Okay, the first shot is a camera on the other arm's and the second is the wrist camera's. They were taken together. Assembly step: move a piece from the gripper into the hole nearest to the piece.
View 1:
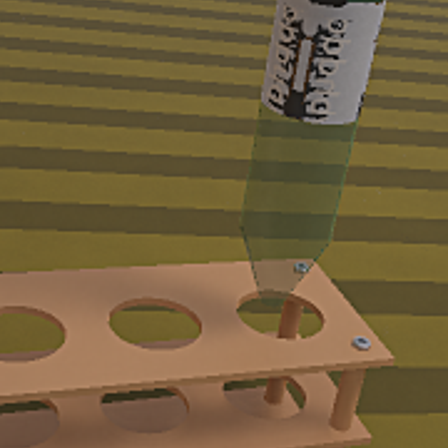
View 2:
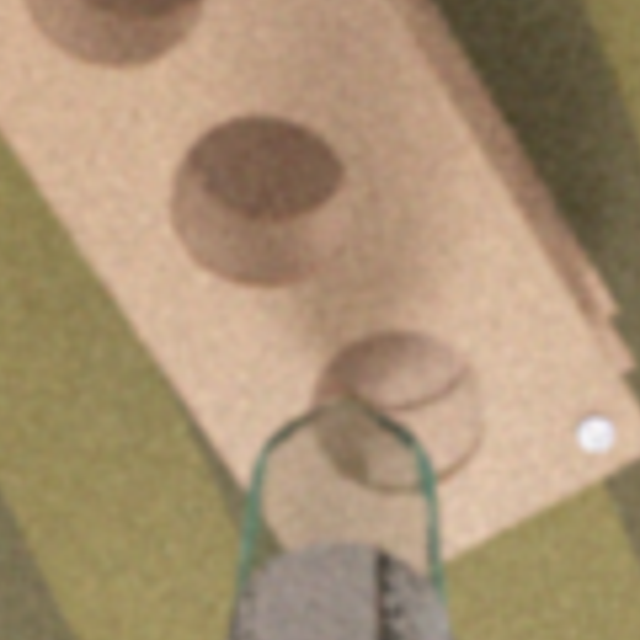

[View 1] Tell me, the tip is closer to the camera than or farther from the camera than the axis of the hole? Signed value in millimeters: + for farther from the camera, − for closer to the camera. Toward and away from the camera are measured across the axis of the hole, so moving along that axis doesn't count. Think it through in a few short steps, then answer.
View 1: tip at (271, 300), hole at (280, 313)
View 2: tip at (345, 418), hole at (397, 413)
Let g be the gap along the axis, d the offset away from view 1's camera, and s the offset to the right in view 1
s ≈ -2.6 mm
In view 1 it looks 2.3 mm out along the axis: 0.86 g + 0.52 d = 2.3
In view 2 it looks -5.7 mm across the axis (right is positive): 1.0 d + 0.01 s = -5.7
Solving: g = 6.1 mm, d = -5.7 mm
=> -5.7

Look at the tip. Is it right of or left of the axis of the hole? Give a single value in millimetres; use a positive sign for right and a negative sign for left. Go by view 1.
-2.6

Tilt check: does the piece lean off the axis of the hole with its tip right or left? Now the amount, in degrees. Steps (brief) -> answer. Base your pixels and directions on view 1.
Tip at (271, 300)
50 mm back along its center line: (315, 77)
If it were straight, that would be at (315, 77)
The difference has a component of 0.0 px right
At about 5.29 px/mm, that's 0.0 / 5.29 = 0.0 mm
Its rear end leans asin(0.0 / 50) = 0° that way
=> 0°
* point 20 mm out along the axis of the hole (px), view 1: (296, 235)
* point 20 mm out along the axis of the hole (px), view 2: (400, 496)
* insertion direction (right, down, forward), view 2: [0.00, -0.28, 0.96]
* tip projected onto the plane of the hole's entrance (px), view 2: (346, 394)
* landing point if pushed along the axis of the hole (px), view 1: (266, 324)
